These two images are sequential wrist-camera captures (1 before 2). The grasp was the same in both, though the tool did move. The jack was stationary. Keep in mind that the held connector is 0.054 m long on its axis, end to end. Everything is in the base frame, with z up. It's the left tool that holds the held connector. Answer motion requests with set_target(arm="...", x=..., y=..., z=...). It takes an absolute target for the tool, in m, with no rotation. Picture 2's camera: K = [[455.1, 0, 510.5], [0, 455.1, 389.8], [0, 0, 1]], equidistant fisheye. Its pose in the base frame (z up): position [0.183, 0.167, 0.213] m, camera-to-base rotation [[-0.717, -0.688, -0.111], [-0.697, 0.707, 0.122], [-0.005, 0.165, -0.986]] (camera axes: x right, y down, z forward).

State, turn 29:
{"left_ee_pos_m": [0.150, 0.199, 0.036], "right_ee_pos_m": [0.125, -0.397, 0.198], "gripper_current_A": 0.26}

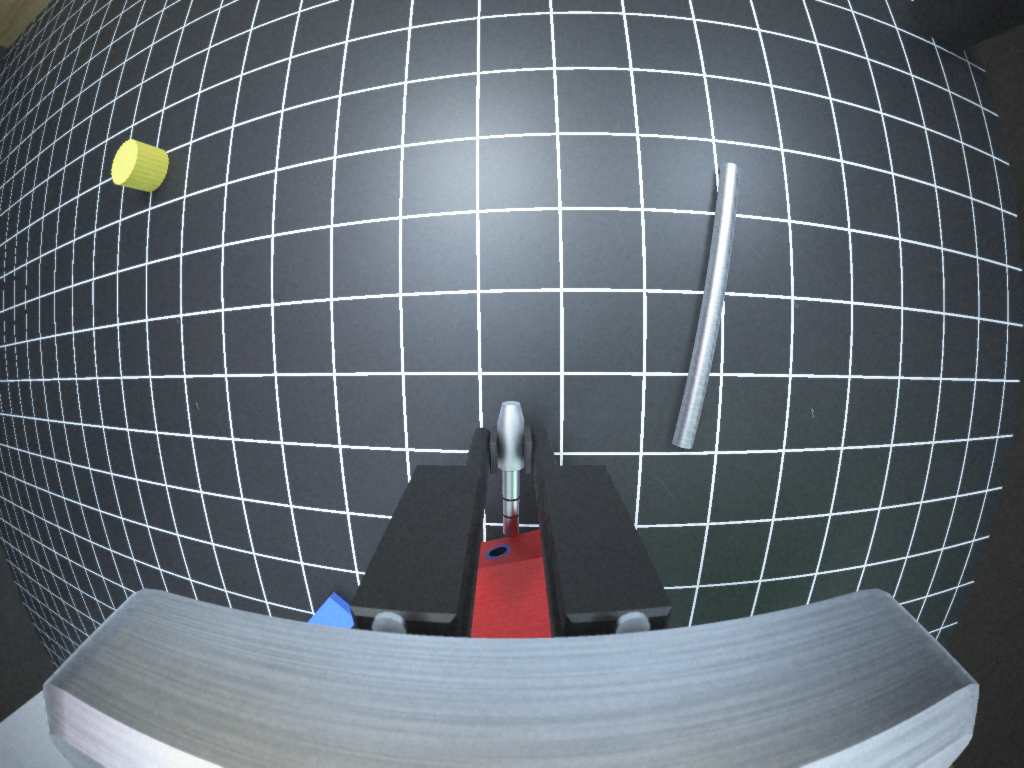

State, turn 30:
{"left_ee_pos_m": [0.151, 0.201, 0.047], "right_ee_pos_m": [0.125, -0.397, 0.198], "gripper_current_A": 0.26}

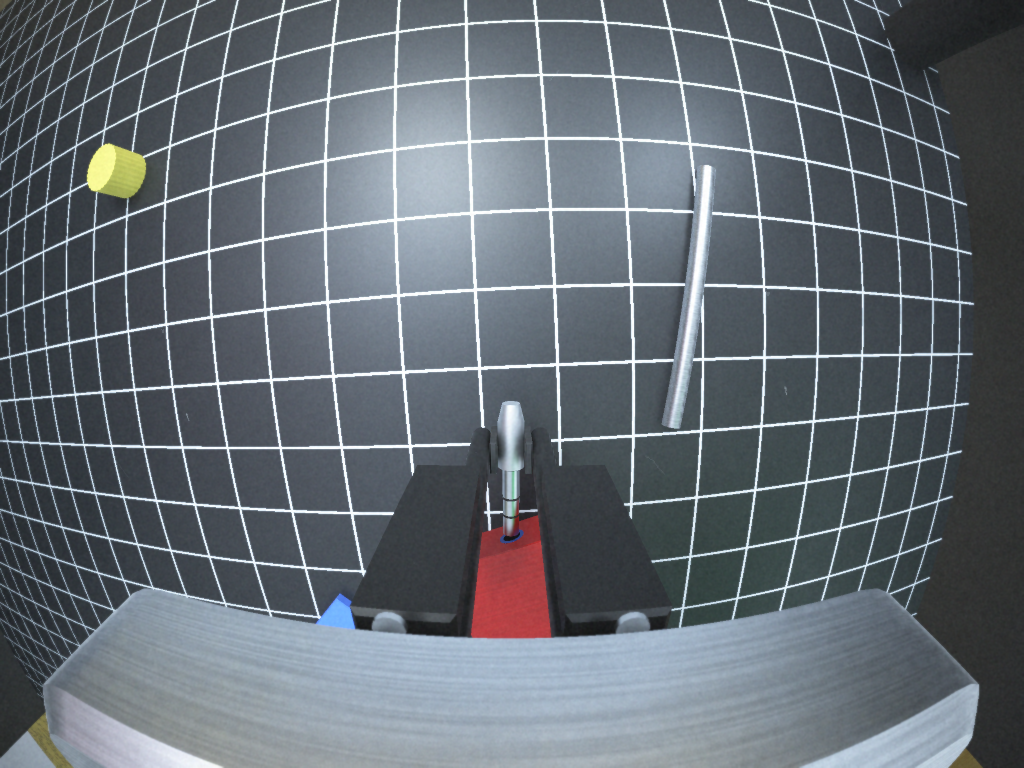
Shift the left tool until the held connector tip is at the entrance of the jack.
set_target(arm="left", x=0.150, y=0.201, z=0.047)
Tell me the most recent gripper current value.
0.26 A
